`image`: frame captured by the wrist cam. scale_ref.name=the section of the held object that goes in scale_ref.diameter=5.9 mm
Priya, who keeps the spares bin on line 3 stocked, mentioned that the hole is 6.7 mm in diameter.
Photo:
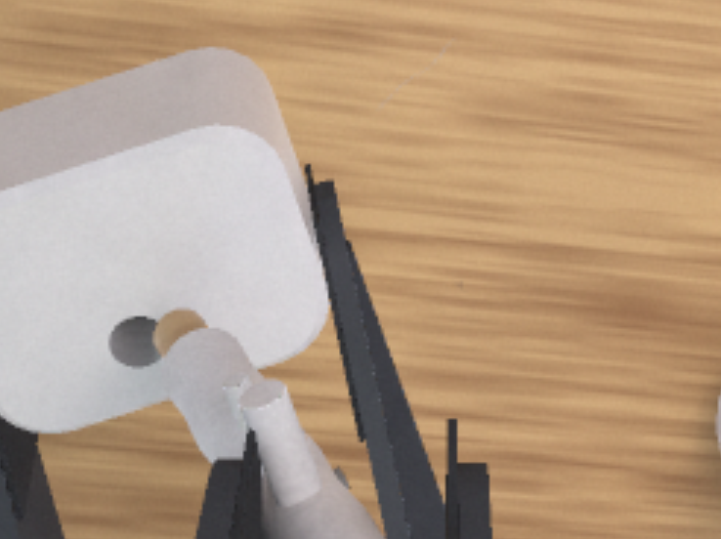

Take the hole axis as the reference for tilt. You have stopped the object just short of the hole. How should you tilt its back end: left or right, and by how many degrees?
Left, 14°

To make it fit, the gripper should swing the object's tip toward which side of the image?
Right

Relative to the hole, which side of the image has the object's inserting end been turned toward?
Left

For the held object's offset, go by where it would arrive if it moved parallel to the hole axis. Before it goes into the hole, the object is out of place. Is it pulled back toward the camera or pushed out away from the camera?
Pulled back

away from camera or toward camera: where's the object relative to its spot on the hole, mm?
toward camera, 4 mm

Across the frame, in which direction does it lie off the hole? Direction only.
right

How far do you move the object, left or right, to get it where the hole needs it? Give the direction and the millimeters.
4 mm left

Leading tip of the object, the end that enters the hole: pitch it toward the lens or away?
Toward the lens

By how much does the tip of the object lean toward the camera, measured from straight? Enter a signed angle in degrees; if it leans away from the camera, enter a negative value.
-9°

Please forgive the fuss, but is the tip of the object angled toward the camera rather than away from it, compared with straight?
No
